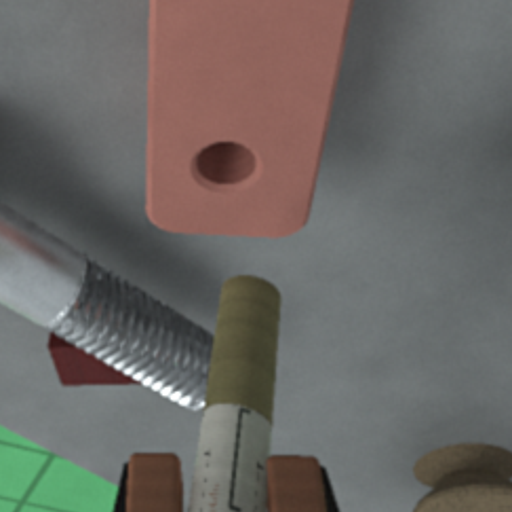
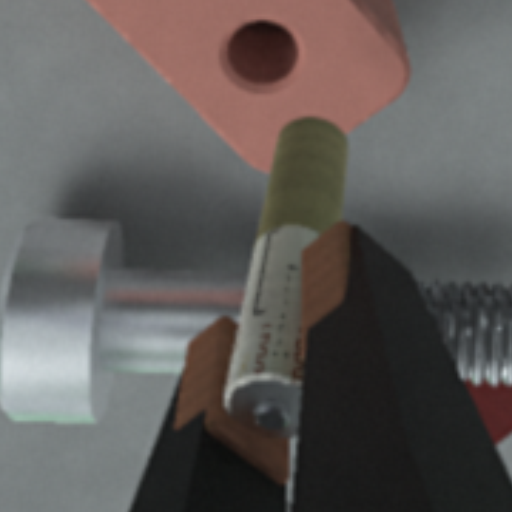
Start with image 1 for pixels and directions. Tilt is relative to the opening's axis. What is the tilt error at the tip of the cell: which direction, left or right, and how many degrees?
Right, 10°
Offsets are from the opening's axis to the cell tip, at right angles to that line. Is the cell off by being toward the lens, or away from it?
Away from the lens, 8.1 mm.
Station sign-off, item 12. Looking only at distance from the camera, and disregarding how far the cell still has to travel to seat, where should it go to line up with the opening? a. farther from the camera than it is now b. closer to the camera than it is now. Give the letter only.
b
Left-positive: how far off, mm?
-2.9 mm
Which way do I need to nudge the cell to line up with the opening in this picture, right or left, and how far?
Left, 2.9 mm
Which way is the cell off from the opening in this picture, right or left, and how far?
Right, 2.9 mm
